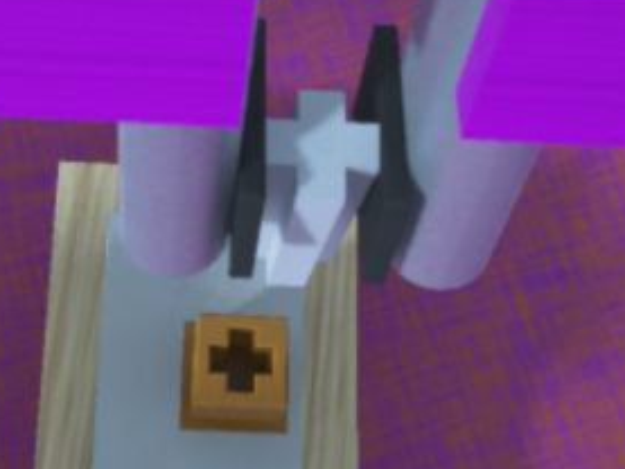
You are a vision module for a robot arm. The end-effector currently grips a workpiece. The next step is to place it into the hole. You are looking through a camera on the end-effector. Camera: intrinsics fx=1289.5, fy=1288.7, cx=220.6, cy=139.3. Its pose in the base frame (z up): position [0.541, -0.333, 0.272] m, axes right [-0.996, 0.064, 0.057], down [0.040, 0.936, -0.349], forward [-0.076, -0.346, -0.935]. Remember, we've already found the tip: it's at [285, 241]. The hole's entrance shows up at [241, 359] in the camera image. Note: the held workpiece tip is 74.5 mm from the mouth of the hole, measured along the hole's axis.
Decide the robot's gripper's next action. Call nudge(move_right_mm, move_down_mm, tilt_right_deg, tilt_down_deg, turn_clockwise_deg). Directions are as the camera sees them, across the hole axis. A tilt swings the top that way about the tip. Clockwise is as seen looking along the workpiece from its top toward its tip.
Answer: nudge(0.1, 0.0, 0, 0, 0)
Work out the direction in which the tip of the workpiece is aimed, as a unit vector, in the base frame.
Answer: [0.00, 0.00, -1.00]
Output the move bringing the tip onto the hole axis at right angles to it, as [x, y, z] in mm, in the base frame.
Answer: [-0.1, 0.0, 0.0]
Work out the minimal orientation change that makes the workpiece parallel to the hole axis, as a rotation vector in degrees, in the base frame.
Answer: [0, 0, 0]
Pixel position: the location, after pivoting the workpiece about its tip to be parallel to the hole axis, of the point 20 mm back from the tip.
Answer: [305, 188]
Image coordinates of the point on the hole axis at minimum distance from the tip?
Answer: [286, 241]
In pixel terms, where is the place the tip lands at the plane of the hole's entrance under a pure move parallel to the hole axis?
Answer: [241, 359]
